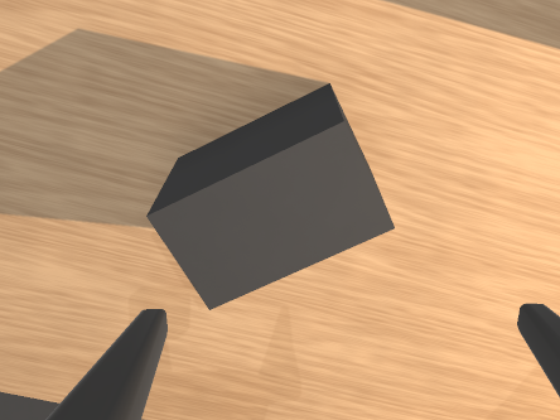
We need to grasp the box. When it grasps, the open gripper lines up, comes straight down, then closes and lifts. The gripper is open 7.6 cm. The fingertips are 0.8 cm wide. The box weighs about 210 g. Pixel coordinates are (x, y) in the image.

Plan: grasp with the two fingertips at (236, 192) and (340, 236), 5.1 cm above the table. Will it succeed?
No.
